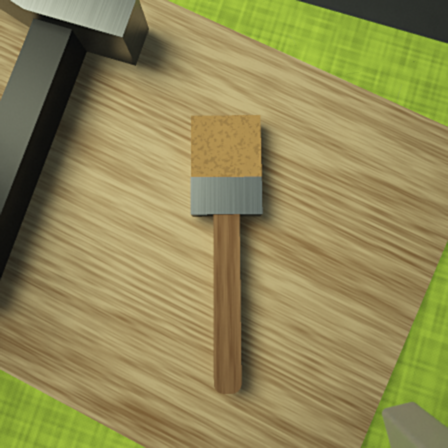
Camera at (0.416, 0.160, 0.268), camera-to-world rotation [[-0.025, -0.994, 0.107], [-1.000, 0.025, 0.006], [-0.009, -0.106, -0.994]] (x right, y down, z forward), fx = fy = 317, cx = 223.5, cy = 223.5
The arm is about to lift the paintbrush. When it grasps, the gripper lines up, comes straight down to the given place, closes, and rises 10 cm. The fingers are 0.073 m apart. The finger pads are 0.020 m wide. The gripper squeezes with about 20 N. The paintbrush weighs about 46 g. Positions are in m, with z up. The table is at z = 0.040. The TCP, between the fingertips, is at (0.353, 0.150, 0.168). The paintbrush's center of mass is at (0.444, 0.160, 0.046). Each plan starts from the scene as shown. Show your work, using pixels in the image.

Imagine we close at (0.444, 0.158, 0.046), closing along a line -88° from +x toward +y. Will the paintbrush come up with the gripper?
Open fingertips: (176, 221) and (279, 214)
Their height above the table: 0.006 m
Way in: clear.
The fingers overlap it by 0.007 m from their tips.
Width at the pads: 0.049 m
Once gripped, the pads press on it head-on.
Weight: about 46 g
Center of mass: (226, 218), 0.003 m horizontally from the middle of where it's gripped
The pads can hold that.
Answer: Yes

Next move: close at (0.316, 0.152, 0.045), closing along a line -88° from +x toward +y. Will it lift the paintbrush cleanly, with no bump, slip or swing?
Open fingertips: (188, 413) and (297, 406)
Their height above the table: 0.005 m
Way in: clear.
Between the pads: nothing. They close 0.003 m to the side of it.
Answer: No

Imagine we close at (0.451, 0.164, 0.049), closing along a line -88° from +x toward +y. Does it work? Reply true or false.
Open fingertips: (167, 211) and (271, 205)
Their height above the table: 0.009 m
Way in: clear.
The fingers overlap it by 0.004 m from their tips.
Width at the pads: 0.049 m
Once gripped, the pads press on it head-on.
Weight: about 46 g
Center of mass: (226, 218), 0.007 m horizontally from the middle of where it's gripped
The pads can hold that.
Answer: true

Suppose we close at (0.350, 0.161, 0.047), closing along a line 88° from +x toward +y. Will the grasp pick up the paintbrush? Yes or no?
Open fingertips: (173, 356) and (283, 358)
Their height above the table: 0.007 m
Way in: clear.
The fingers overlap it by 0.005 m from their tips.
Width at the pads: 0.017 m
Once gripped, the pads press on it head-on.
Weight: about 46 g
Center of mass: (226, 218), 0.095 m horizontally from the middle of where it's gripped
The pads can hold that.
Answer: Yes

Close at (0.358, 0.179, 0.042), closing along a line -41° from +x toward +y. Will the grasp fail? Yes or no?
Open fingertips: (167, 385) and (235, 301)
Their height above the table: 0.002 m
Way in: a finger hits the paintbrush at (240, 288).
Answer: Yes

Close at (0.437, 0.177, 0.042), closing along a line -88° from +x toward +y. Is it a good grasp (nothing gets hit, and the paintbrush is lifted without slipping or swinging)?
Open fingertips: (151, 232) and (253, 226)
Their height above the table: 0.002 m
Way in: a finger hits the paintbrush at (262, 211).
Answer: No.

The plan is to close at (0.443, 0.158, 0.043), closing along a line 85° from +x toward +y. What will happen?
Open fingertips: (178, 216) and (280, 222)
Their height above the table: 0.003 m
Way in: clear.
The fingers overlap it by 0.010 m from their tips.
Width at the pads: 0.049 m
Once gripped, the pads press on it head-on.
Weight: about 46 g
Center of mass: (226, 218), 0.002 m horizontally from the middle of where it's gripped
The pads can hold that.
Answer: It's held firmly, and lifts cleanly.
